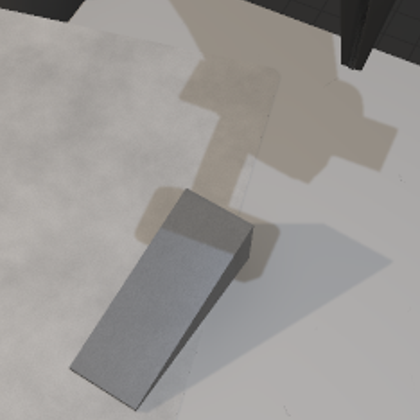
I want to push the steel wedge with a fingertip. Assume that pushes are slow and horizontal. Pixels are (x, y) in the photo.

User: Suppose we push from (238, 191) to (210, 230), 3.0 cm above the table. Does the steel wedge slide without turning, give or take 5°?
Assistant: Yes.
